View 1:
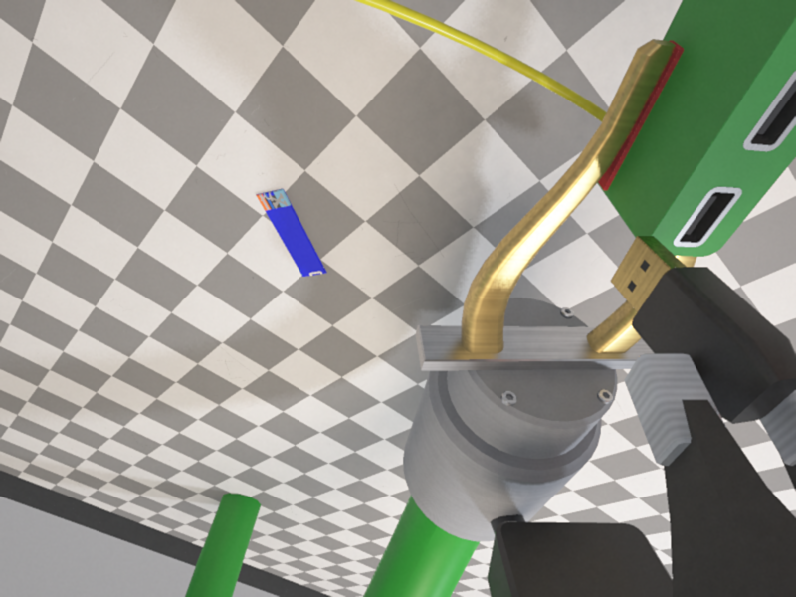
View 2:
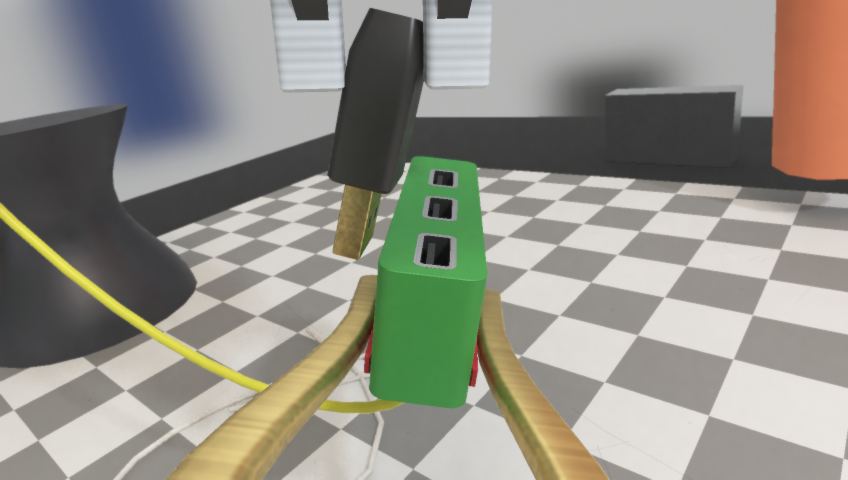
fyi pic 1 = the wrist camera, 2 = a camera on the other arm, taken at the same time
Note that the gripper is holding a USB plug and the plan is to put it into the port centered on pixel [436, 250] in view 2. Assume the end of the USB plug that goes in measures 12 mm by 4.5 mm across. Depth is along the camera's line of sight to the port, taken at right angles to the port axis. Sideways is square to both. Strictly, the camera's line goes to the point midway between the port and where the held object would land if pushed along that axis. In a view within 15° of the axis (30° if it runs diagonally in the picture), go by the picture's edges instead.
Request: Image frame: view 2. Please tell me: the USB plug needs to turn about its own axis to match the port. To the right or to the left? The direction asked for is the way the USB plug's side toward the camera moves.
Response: Right

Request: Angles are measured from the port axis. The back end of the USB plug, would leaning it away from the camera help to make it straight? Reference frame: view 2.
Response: No

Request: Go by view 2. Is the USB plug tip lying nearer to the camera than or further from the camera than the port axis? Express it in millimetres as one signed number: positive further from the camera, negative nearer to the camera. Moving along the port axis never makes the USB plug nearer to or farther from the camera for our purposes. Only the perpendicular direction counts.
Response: -7.9

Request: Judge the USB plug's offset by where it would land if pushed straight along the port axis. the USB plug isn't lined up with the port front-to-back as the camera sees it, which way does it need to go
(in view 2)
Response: back, away from the camera

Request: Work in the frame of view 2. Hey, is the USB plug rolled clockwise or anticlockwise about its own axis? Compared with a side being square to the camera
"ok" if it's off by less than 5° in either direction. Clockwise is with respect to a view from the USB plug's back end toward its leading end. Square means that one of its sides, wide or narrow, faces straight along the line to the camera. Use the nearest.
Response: Clockwise

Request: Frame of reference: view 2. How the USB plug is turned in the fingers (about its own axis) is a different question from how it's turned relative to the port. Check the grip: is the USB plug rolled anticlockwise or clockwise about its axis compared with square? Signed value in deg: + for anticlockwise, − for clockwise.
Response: -10
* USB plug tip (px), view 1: (630,258)
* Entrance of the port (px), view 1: (706,218)
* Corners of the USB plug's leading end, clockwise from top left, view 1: (636,235), (653,235), (625,280), (609,280)
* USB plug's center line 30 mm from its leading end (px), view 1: (735,368)
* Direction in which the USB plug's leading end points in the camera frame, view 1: [-0.24, -0.67, 0.71]
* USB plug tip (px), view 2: (353,245)
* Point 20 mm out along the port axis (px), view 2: (448,145)
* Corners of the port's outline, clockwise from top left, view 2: (424,235), (450,238), (449,267), (419,263)
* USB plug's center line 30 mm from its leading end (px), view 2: (389,63)
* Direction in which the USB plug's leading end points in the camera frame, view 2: [-0.22, 0.92, 0.33]
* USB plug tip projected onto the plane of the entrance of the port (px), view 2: (352,262)
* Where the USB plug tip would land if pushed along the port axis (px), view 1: (624,248)
